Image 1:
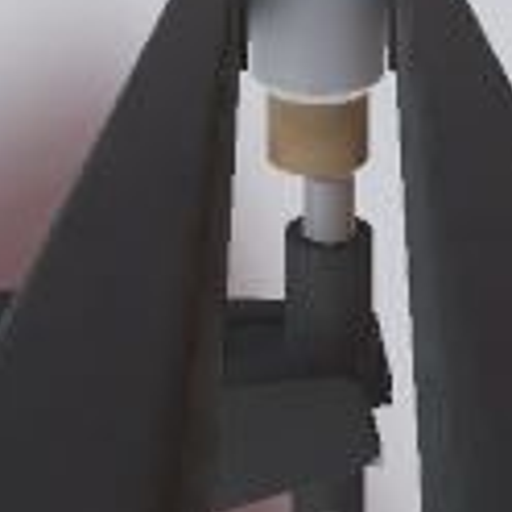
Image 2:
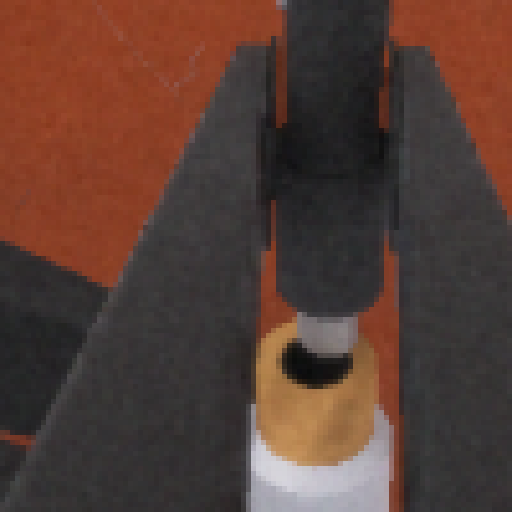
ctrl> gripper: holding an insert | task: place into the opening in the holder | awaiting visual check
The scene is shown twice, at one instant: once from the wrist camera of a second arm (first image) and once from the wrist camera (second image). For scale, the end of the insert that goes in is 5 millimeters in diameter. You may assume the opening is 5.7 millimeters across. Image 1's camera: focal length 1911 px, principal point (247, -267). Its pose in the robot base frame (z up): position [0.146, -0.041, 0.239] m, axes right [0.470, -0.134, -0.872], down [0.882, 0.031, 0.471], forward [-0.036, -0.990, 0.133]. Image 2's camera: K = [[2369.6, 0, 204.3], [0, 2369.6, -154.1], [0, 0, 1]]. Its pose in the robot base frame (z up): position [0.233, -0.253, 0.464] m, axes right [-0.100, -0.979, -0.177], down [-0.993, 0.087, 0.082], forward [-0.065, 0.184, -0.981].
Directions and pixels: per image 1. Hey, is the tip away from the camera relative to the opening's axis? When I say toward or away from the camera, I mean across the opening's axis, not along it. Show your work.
Image 1: tip at (329, 172), opening at (317, 155)
Image 2: tip at (328, 335), opening at (316, 361)
Let g be the gap along the axis, d the offset away from image 1's camera, and s the offset to the right in image 1
s ≈ 1.1 mm
In image 1 it looks 1.5 mm out along the axis: 0.92 g - 0.39 d = 1.5
In image 2 it looks 1.0 mm across the axis (right is positive): 0.99 d + 0.15 s = 1.0
Solving: g = 2.0 mm, d = 0.8 mm
Answer: Yes
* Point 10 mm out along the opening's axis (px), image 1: (317, 253)
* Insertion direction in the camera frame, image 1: [-0.01, -0.98, -0.19]
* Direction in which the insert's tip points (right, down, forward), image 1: [-0.01, -0.98, -0.19]
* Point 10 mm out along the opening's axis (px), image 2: (317, 271)
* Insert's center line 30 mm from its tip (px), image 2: (333, 45)
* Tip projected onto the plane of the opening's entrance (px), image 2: (328, 352)
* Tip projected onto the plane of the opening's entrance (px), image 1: (329, 152)
